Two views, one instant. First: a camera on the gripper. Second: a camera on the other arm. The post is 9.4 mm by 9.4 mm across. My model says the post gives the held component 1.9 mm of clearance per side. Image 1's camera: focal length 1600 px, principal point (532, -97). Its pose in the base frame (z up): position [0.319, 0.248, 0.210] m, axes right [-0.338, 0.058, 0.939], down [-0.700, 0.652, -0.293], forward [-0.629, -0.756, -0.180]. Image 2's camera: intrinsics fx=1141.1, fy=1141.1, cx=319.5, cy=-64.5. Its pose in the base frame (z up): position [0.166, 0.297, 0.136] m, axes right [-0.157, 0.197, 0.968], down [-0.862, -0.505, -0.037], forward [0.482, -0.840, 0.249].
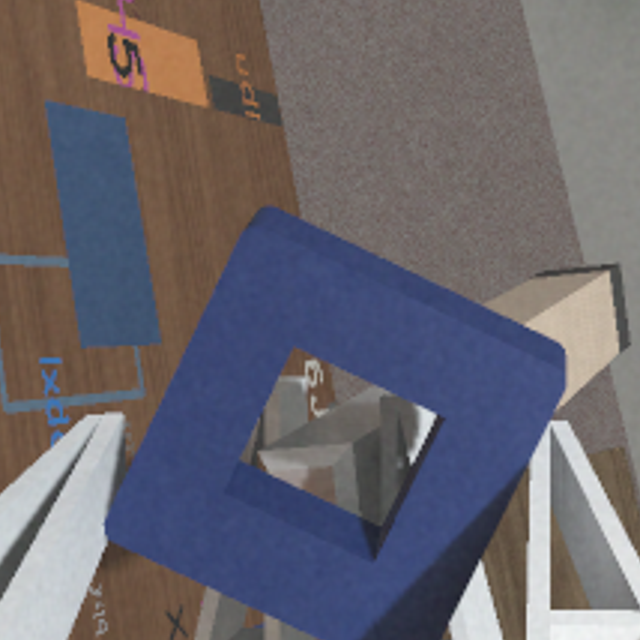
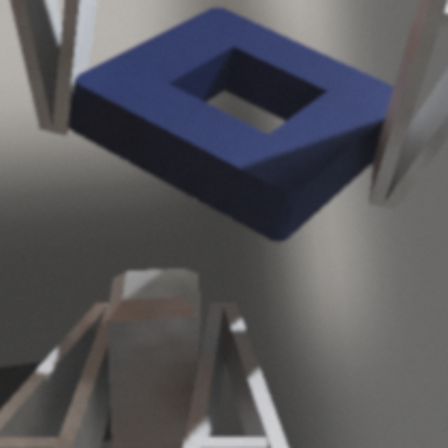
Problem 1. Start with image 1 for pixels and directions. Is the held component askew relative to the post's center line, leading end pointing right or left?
Left
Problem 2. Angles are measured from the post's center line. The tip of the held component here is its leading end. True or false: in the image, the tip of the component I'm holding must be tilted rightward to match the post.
True
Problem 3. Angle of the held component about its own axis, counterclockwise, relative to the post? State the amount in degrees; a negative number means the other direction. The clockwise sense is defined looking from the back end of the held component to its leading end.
-34
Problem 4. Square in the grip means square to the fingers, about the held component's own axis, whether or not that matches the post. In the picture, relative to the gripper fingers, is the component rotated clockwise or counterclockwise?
It's rotated clockwise.
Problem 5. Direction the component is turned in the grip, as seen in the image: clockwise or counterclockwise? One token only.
clockwise
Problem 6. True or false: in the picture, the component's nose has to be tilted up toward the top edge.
False
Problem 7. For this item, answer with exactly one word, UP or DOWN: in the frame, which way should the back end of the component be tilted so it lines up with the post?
UP
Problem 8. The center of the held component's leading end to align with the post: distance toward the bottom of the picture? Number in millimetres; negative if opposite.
10.2
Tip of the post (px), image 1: (303, 504)
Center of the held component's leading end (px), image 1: (343, 423)
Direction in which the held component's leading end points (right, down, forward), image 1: [0.01, -0.08, 1.00]
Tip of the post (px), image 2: (154, 283)
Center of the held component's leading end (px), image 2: (239, 134)
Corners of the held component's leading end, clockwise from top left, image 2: (62, 128), (209, 47), (400, 139), (280, 247)
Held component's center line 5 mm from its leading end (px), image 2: (248, 96)
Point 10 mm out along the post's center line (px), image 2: (151, 195)
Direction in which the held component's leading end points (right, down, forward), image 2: [-0.21, 0.91, 0.36]
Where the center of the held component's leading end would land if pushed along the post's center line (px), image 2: (241, 241)
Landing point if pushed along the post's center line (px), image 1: (394, 393)
